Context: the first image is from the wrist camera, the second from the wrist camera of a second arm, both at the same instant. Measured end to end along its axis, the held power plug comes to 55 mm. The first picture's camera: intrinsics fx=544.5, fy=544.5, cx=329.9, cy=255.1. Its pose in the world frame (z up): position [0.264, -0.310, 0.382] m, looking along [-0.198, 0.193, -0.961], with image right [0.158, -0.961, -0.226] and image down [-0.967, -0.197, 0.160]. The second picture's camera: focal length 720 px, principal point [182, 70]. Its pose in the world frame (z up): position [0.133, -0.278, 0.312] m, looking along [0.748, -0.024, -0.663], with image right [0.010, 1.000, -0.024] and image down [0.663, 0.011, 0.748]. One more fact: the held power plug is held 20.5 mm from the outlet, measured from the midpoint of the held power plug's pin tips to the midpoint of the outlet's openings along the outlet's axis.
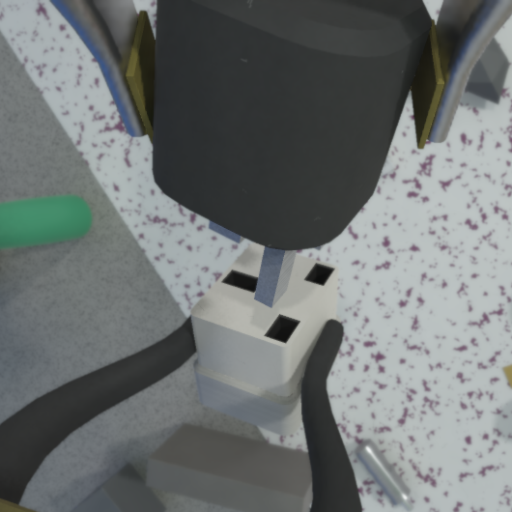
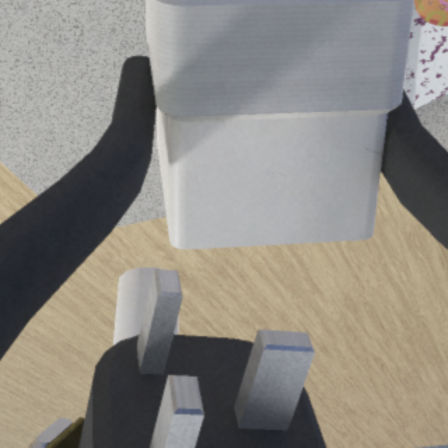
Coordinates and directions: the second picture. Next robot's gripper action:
Tilt the held power plug's tail end 11° right, pivoting on its tip. Twist it 2° counterclockwise, as seen from its tail end. Shift the held power plug 1.1 mm right and 9.7 mm to the far side. Then push it straight in.
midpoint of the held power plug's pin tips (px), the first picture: [257, 248]
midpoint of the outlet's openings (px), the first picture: [268, 289]
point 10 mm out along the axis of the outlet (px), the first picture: [267, 258]
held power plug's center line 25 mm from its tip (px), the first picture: [276, 149]
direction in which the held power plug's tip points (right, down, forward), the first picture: [-0.23, 0.74, 0.63]
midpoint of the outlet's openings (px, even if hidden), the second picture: [252, 181]
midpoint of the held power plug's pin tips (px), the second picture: [239, 335]
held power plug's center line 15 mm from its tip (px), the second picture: [217, 409]
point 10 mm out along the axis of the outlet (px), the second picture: [250, 237]
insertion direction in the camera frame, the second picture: [0.00, -0.93, -0.36]
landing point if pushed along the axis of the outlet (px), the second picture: [243, 216]
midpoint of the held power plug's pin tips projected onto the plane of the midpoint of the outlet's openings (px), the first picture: [261, 315]
